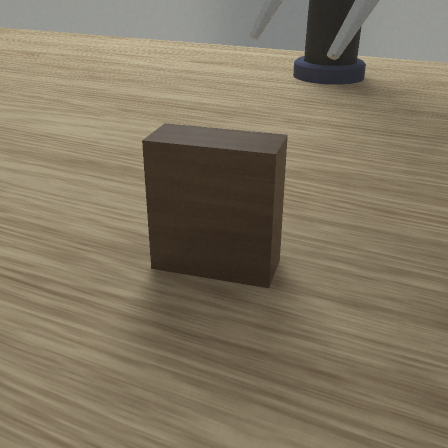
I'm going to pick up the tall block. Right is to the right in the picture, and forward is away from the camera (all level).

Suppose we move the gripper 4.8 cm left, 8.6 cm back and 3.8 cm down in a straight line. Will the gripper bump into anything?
Yes
